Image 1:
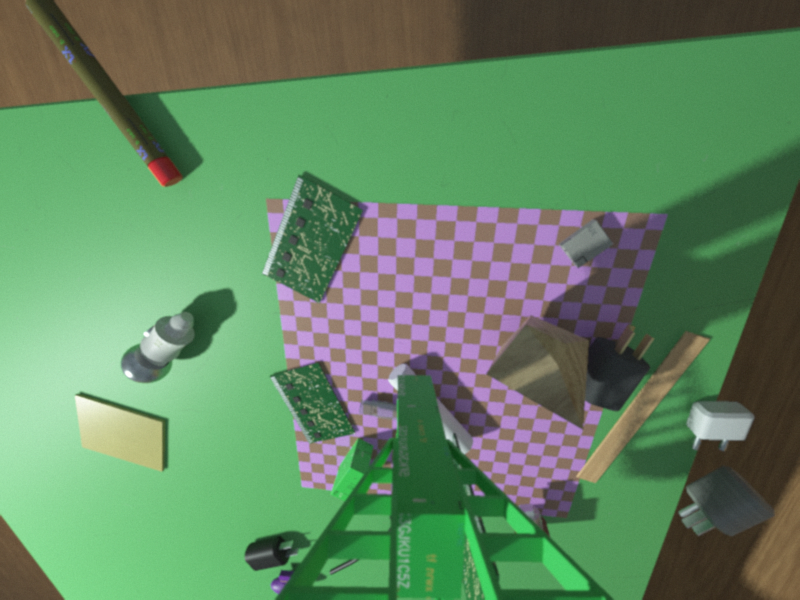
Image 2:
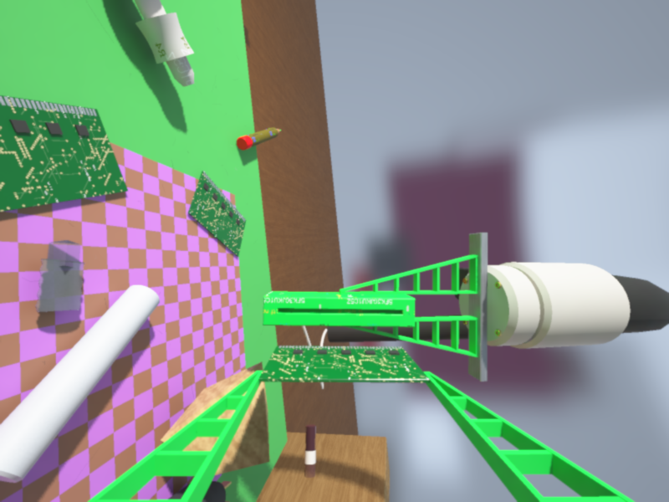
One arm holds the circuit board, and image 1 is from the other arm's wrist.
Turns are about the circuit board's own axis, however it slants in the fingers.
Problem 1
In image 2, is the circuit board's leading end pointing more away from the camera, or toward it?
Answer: Away
